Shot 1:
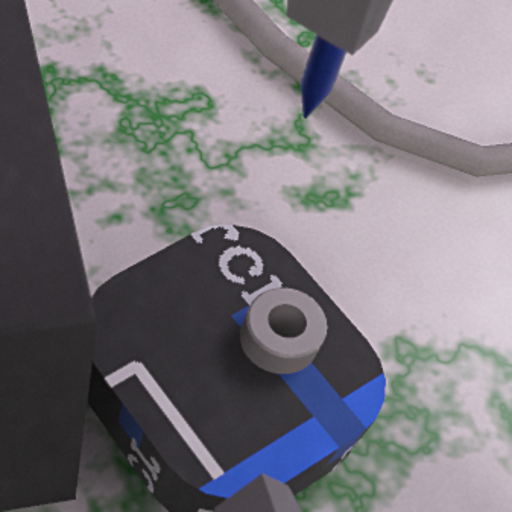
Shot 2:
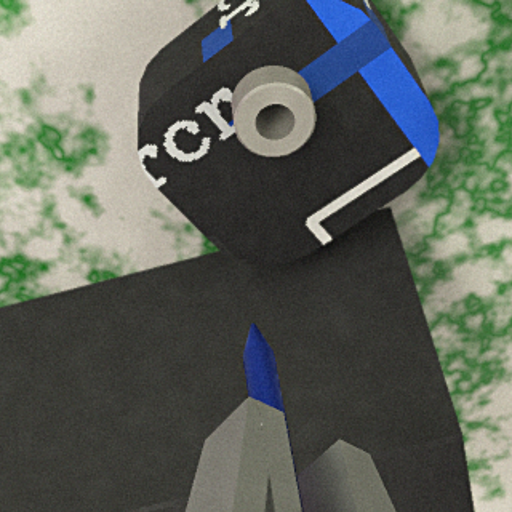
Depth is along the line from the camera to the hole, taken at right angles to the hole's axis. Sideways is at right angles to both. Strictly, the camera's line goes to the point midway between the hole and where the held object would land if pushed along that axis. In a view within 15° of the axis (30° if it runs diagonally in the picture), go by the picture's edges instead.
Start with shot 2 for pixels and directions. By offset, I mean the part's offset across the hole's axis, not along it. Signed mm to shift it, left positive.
-7 mm
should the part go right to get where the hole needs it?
yes
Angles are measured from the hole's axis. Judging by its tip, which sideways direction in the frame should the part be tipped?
Right
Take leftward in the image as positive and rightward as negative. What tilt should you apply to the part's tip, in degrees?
-1.9°
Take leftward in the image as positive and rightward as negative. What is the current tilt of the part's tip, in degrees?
1.9°
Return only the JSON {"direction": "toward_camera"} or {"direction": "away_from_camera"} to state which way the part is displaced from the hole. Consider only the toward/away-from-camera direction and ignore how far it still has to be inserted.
{"direction": "away_from_camera"}
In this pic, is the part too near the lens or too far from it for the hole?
Too far
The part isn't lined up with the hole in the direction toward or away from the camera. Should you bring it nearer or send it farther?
Nearer
